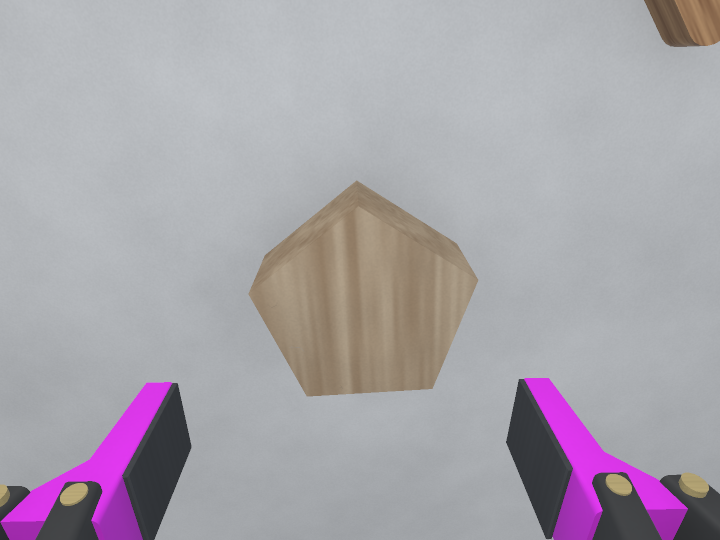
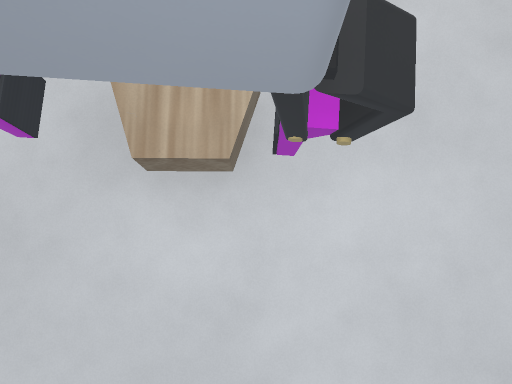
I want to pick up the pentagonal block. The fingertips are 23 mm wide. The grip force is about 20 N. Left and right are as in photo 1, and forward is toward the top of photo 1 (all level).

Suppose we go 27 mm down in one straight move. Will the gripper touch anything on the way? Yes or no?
No
